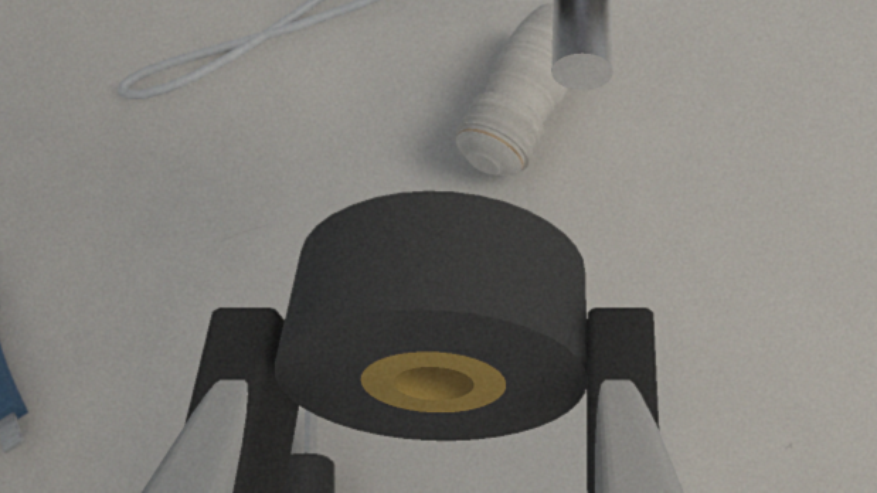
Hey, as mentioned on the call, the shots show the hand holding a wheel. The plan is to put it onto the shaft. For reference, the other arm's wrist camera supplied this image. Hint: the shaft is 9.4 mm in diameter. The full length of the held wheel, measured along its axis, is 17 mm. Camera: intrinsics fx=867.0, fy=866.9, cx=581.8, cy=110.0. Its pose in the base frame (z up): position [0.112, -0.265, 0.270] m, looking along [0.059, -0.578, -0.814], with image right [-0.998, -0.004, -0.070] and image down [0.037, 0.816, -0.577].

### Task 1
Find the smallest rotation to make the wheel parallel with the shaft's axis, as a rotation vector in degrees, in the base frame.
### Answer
[-7, 0, -1]
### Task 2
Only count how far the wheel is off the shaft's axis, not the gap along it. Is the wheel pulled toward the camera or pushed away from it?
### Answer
pushed
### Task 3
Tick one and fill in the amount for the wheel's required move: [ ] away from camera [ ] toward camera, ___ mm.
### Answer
Toward camera, 11 mm
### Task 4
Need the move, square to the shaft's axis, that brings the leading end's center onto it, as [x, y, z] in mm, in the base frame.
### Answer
[-20.1, 0.1, 8.0]
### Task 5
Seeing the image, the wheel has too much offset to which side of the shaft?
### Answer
The left
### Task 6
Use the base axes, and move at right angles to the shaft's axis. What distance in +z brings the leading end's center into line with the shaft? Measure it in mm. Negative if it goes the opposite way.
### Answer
+8
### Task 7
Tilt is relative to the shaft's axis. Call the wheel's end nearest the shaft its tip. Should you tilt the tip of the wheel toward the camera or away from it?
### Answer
toward
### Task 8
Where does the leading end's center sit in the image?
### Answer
(445, 269)
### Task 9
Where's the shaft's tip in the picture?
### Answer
(582, 72)
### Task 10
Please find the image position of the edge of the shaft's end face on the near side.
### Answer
(585, 53)
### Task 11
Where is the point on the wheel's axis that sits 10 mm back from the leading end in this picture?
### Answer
(439, 334)
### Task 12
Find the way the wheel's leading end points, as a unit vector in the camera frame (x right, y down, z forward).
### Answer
[-0.02, -0.75, 0.66]
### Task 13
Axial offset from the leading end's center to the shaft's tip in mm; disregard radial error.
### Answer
28 mm
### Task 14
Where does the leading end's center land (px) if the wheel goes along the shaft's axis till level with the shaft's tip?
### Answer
(460, 107)
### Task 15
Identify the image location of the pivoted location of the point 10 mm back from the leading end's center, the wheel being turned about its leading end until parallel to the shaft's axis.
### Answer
(439, 338)
